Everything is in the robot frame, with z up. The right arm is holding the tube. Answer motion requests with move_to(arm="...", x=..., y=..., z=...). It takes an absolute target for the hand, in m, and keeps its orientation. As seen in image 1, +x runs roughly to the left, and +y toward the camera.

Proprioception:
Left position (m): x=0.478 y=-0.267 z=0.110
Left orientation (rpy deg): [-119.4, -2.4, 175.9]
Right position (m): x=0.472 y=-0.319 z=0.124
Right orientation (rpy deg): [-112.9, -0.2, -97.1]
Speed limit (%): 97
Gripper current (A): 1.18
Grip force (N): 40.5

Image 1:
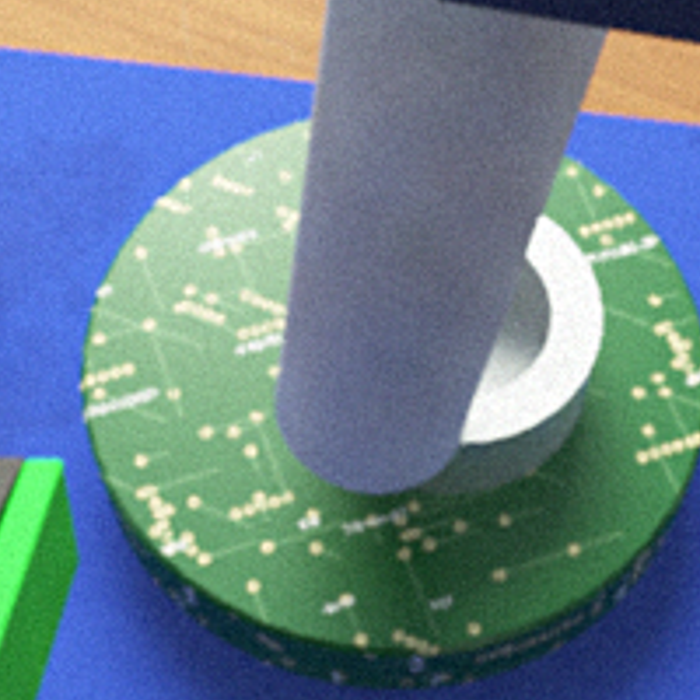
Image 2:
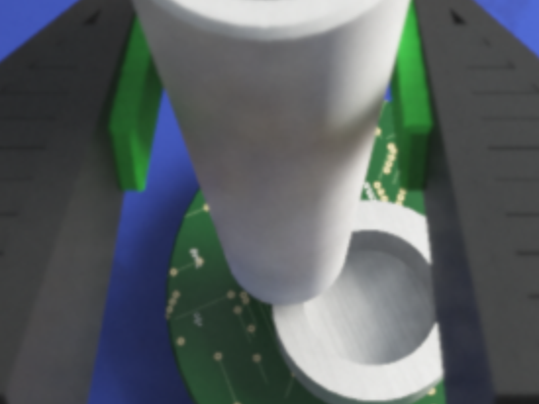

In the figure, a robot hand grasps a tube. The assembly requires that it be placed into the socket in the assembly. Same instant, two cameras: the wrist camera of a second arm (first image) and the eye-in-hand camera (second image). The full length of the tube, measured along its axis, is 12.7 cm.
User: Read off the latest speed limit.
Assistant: 97%
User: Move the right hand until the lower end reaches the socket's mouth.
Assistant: move_to(arm="right", x=0.461, y=-0.334, z=0.121)
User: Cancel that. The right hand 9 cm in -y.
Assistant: move_to(arm="right", x=0.472, y=-0.409, z=0.124)
